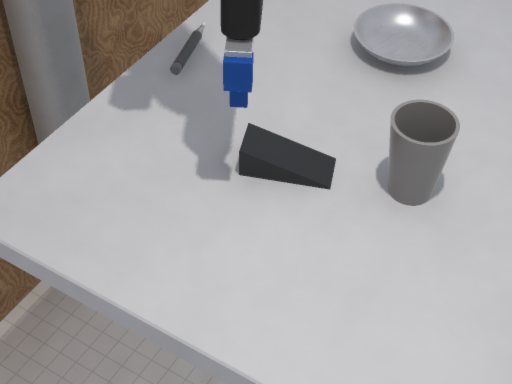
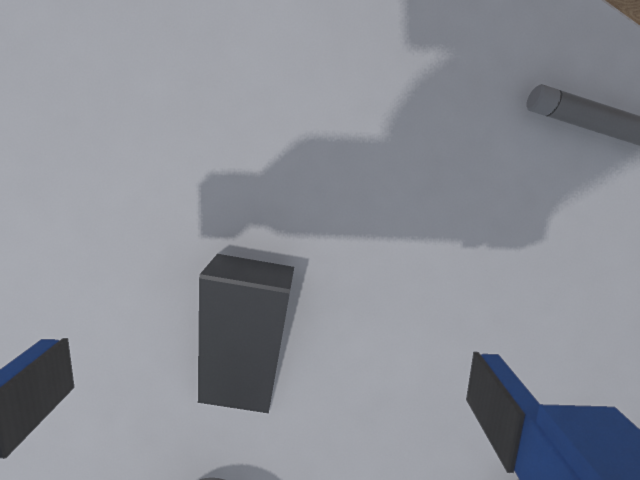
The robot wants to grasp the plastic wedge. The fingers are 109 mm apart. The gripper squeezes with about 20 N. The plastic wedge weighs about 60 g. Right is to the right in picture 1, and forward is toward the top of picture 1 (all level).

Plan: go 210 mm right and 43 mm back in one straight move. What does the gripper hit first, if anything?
Nothing
